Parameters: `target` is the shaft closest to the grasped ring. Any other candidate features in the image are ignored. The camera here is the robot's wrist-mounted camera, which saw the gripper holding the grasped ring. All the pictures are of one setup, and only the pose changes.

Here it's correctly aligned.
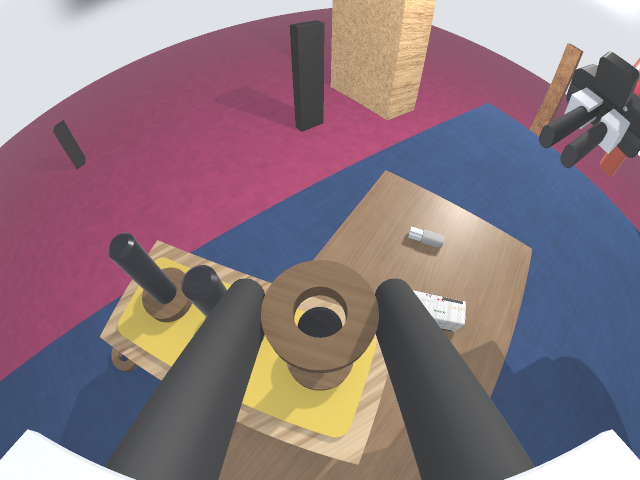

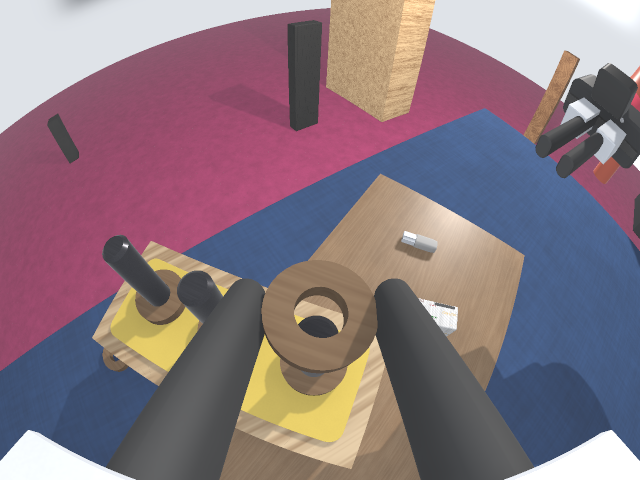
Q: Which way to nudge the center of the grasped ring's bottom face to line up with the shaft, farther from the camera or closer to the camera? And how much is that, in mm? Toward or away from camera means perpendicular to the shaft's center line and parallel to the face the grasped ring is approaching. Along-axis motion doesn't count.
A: closer, 3 mm
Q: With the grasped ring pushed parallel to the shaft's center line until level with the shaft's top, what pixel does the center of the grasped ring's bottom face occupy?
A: (317, 327)

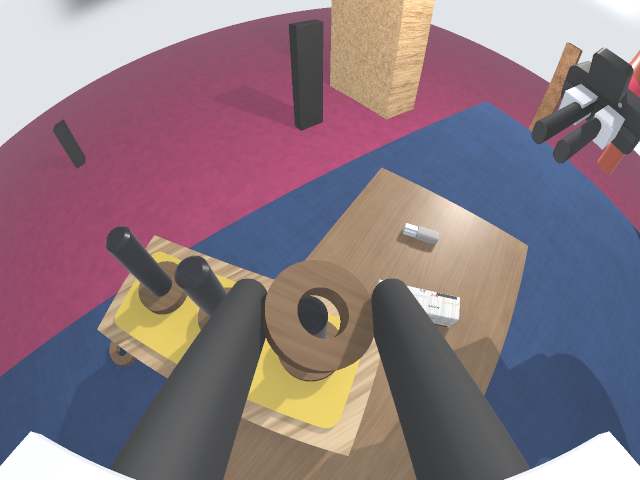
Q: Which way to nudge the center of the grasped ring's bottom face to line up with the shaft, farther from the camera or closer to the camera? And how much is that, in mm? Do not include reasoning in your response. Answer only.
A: farther, 5 mm
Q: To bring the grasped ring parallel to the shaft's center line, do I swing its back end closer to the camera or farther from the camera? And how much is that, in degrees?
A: farther, 2.7 degrees
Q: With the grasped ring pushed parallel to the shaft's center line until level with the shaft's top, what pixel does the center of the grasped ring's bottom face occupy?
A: (316, 326)

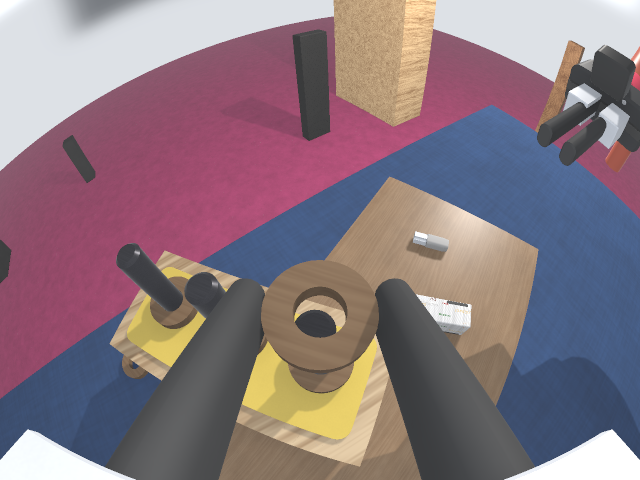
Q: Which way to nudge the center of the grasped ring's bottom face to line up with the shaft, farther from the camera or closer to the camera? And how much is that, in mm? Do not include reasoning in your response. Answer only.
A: farther, 1 mm
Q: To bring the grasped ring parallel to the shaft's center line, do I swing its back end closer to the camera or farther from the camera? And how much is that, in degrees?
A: farther, 2.2 degrees
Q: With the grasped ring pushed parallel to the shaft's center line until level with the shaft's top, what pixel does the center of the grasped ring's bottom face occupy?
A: (321, 330)

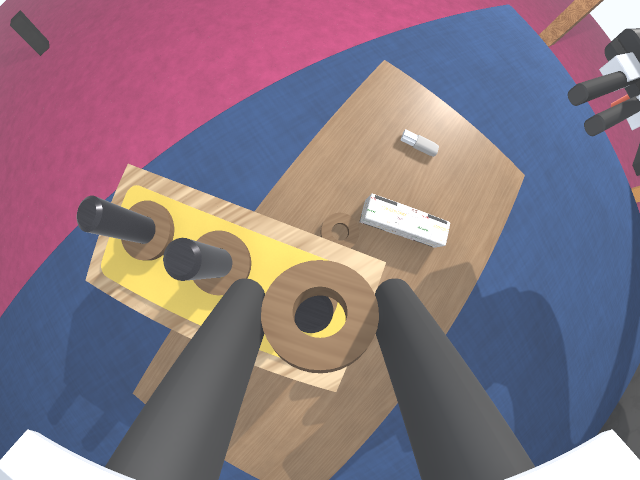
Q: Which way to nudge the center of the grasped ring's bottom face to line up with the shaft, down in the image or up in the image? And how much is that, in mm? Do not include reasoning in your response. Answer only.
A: up, 1 mm
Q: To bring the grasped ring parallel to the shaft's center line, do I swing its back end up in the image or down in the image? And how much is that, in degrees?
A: down, 28.3 degrees
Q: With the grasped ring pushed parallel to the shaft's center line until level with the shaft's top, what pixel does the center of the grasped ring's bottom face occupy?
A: (317, 314)
